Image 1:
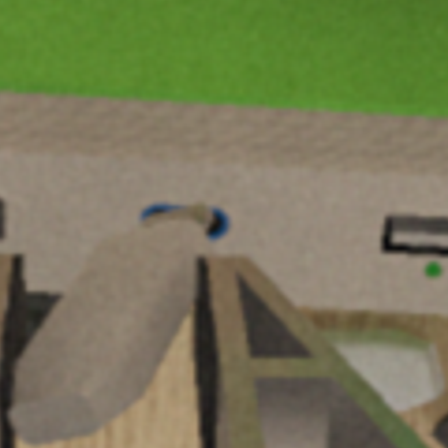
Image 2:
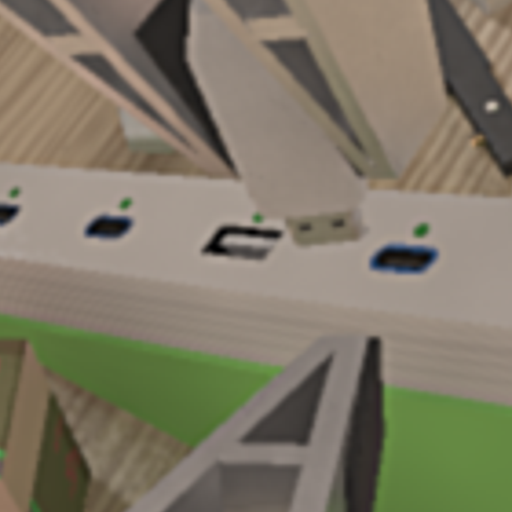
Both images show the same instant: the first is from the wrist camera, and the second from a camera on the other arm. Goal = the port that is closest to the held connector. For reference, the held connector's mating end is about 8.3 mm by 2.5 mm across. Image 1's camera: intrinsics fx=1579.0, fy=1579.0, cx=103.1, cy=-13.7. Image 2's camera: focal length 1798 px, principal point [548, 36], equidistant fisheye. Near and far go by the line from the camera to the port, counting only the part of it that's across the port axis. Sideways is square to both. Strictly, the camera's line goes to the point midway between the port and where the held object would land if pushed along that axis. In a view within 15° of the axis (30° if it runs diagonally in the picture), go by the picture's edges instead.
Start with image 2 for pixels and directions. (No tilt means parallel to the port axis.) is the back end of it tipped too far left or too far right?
right
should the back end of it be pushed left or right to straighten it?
left
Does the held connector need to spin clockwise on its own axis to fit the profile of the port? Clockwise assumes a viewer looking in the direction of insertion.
Yes
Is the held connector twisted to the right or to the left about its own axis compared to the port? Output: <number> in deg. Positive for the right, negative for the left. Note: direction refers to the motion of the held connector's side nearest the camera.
29
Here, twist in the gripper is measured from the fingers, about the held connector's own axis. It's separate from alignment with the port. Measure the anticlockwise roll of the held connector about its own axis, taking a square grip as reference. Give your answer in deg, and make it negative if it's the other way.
26
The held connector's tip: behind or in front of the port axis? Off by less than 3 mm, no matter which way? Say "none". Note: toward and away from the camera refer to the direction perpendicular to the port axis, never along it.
In front
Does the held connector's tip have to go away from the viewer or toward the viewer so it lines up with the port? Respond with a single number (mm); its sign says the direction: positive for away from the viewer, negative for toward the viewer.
5
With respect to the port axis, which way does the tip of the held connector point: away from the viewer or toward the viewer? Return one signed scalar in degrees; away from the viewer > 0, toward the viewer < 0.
16
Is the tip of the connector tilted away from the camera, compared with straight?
Yes
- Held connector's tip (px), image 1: [177, 219]
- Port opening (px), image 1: [184, 222]
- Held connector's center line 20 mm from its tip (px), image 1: [114, 321]
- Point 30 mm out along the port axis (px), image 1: [197, 386]
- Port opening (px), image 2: [403, 259]
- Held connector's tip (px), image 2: [330, 236]
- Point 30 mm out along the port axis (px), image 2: [264, 64]
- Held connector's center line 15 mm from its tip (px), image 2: [291, 143]
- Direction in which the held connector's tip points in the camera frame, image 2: [0.18, 0.71, 0.69]
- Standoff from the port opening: 11 mm
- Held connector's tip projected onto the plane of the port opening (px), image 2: [382, 306]
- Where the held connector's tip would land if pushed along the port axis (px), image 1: [173, 166]
